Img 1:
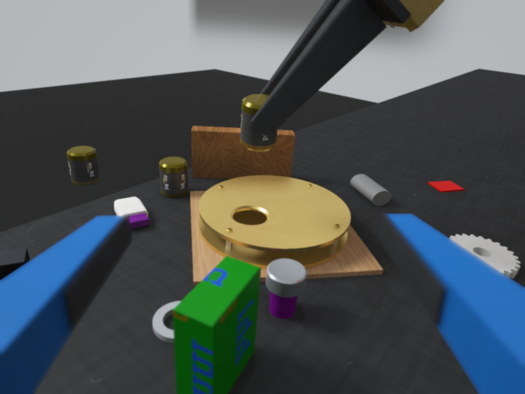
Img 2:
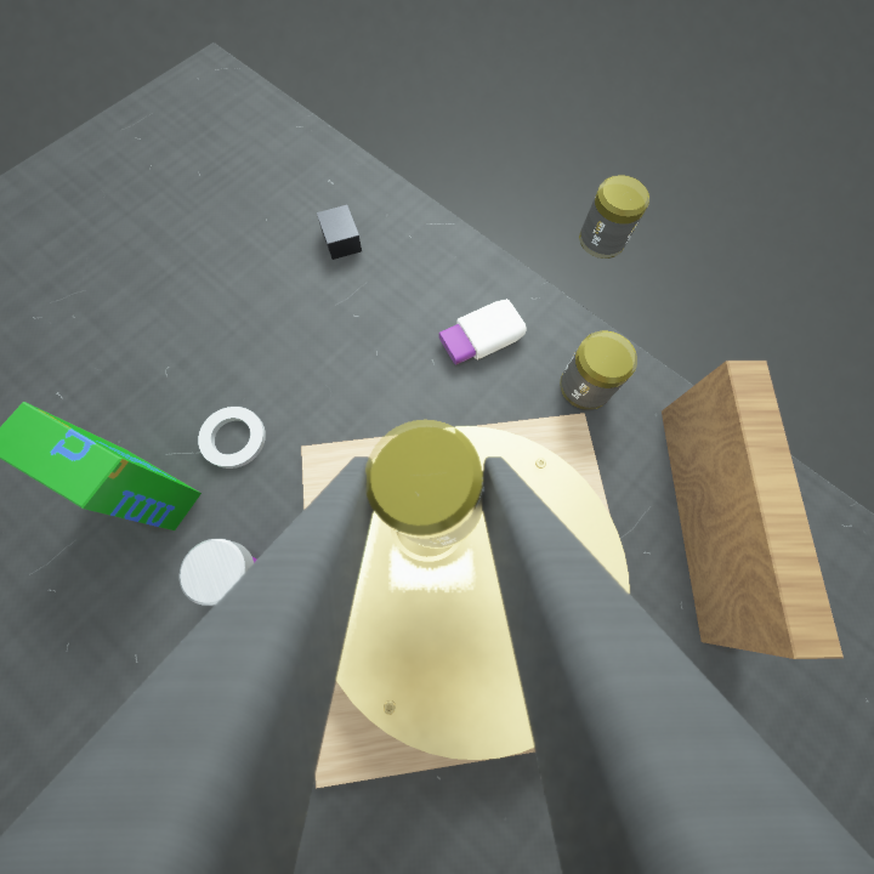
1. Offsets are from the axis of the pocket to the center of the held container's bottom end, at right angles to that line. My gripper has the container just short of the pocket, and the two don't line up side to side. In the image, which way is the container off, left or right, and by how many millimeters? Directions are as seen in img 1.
Right, 2.7 mm

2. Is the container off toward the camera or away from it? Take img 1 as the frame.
away

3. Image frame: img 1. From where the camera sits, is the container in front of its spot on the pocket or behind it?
behind

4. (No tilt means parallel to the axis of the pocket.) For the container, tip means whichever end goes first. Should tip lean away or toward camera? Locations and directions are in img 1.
toward

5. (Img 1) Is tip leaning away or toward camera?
away
